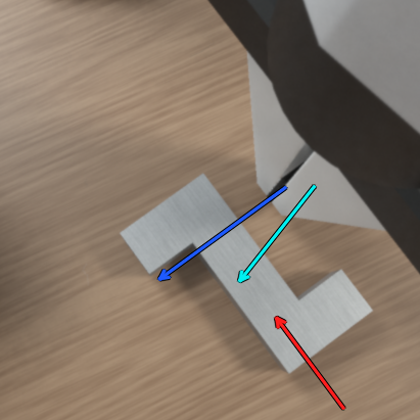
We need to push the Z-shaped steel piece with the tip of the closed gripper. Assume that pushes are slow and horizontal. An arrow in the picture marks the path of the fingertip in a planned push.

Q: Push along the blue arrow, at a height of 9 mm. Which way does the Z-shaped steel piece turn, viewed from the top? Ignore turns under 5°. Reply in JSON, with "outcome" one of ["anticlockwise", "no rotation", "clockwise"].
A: {"outcome": "anticlockwise"}
